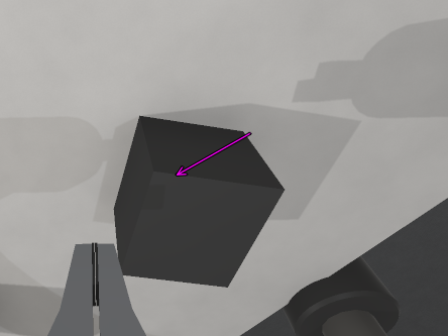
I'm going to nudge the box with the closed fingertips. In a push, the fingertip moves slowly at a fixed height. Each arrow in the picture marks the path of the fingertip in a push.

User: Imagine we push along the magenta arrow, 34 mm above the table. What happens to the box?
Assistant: It slides, and turns counterclockwise by about 15° (seen from above).
